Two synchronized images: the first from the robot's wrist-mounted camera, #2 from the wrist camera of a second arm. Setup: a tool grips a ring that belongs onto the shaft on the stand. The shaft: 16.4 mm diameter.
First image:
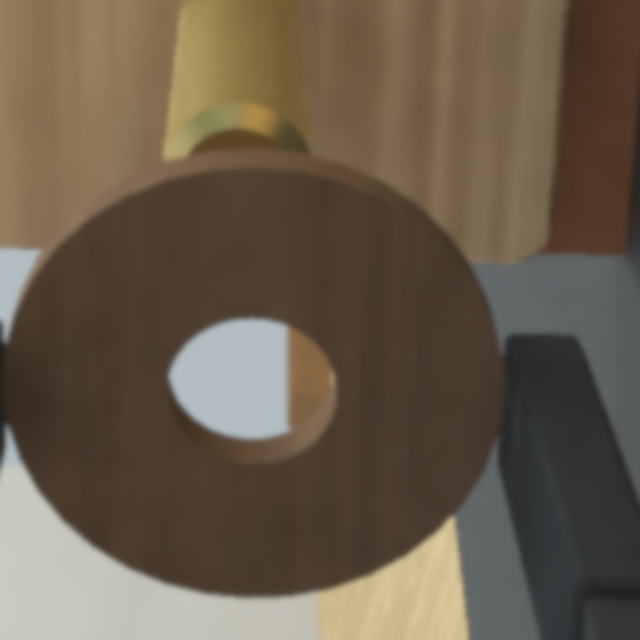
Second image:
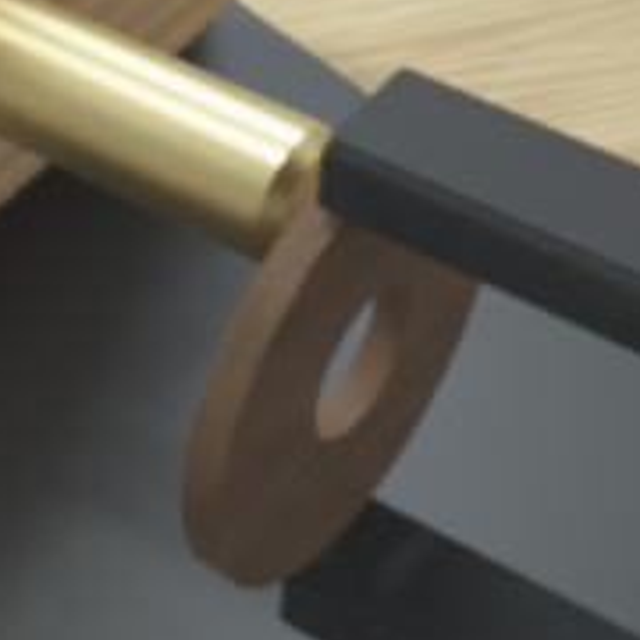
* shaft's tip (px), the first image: (237, 181)
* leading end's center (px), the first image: (251, 368)
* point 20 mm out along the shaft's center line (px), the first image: (236, 273)
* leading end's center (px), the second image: (329, 342)
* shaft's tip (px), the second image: (311, 203)
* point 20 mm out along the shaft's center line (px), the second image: (477, 280)
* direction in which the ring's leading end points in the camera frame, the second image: [-0.79, -0.38, 0.48]
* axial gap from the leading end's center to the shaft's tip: 11.7 mm
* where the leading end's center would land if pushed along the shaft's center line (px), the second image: (232, 294)
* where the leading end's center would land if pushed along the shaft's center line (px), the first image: (251, 309)

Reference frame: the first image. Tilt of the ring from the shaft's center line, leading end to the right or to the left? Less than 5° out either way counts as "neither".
neither

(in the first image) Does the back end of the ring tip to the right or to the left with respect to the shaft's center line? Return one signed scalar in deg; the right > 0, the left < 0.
0.7

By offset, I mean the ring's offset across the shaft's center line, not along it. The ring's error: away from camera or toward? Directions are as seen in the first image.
Away from the camera.

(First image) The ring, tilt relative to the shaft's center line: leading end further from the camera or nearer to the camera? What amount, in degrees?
nearer, 2.4°

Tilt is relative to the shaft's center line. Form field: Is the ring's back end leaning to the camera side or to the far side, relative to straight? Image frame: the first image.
The back end leans 2.4° to the far side.

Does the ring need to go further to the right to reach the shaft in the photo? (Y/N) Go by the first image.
N

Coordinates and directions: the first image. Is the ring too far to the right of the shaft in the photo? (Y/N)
Y
